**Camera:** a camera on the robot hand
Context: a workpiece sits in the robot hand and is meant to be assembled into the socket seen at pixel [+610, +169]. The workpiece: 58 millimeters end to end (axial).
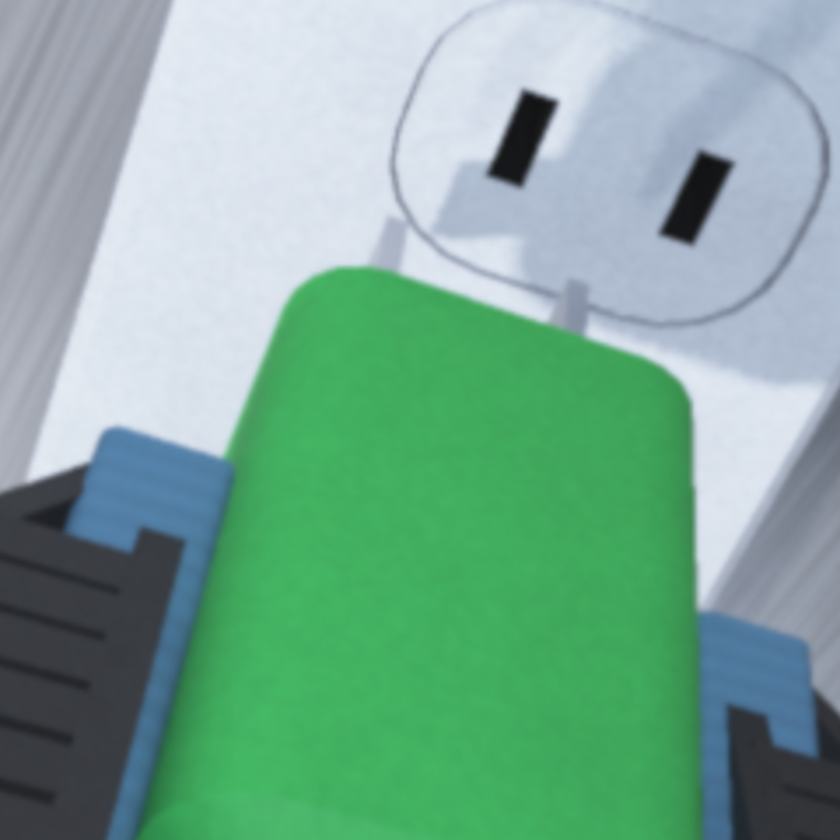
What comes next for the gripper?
Shift the workpiece 8 mm right and 6 mm closer to the camera. Then slide it straight in.
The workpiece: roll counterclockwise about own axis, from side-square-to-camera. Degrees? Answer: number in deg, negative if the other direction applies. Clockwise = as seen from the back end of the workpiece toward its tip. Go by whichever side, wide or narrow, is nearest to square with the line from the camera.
-14
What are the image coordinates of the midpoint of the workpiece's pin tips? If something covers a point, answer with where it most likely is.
[473, 282]
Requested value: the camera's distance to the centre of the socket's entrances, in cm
13.4 cm
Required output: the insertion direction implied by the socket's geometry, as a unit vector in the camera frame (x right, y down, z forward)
[0.00, -0.54, 0.84]
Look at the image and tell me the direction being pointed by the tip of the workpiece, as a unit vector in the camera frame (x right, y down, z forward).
[0.00, -0.54, 0.84]
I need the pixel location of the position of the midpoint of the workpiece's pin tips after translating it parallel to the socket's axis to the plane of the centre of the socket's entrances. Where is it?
[480, 234]
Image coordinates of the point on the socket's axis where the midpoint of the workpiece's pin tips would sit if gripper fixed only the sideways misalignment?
[608, 215]
